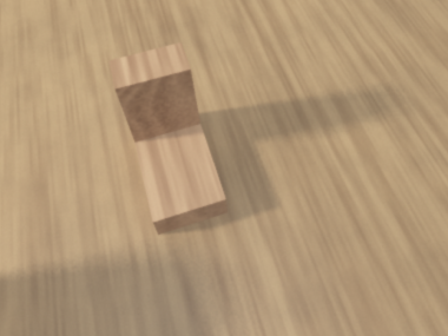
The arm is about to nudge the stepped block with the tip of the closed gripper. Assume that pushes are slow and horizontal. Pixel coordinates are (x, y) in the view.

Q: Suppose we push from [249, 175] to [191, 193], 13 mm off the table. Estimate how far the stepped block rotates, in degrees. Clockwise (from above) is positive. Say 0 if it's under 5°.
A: 23
